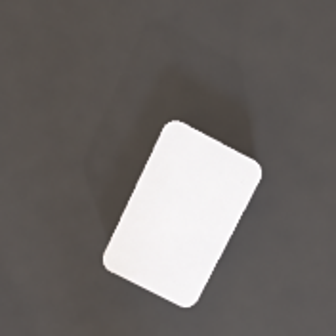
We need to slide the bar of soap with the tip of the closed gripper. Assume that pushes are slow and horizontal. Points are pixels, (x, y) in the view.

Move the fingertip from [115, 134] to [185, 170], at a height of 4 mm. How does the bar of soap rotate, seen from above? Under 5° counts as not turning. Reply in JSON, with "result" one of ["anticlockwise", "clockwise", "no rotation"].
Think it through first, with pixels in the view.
In the view, it goes mostly right.
The center of mass is at [182, 215].
The push's line passes above the center of mass.
Pushing right, above the center of mass, turns it clockwise.
Answer: {"result": "clockwise"}
